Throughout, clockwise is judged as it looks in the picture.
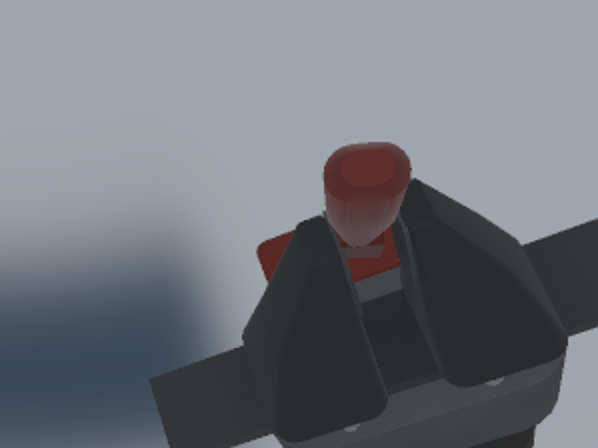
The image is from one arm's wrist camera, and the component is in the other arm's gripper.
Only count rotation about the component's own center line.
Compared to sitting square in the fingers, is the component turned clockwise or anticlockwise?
clockwise
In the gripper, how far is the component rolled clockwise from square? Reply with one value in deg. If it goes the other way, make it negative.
18
